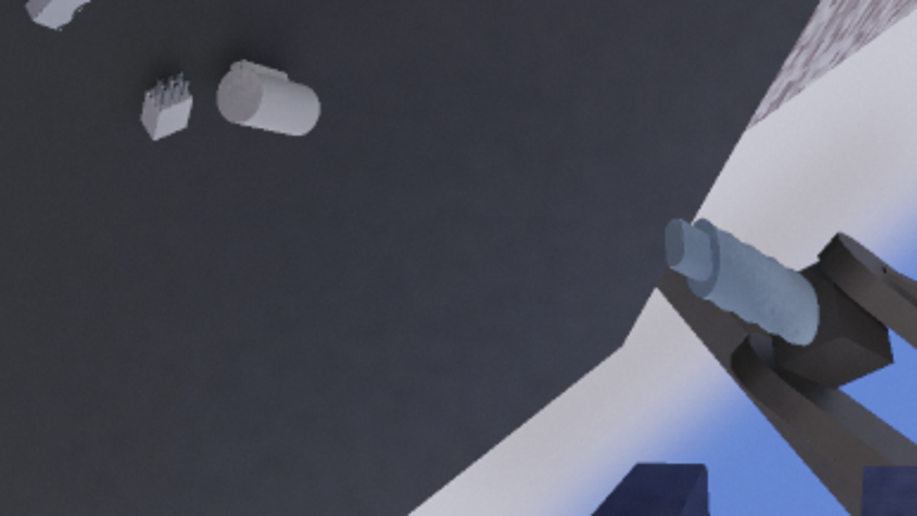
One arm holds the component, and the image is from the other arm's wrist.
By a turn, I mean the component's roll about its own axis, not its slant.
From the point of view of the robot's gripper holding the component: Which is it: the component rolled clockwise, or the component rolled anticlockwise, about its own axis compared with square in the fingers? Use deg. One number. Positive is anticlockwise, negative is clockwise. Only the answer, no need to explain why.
27
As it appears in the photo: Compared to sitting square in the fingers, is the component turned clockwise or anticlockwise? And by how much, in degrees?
27° clockwise
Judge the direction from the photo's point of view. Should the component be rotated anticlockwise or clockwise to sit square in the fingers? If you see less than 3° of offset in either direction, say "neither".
anticlockwise
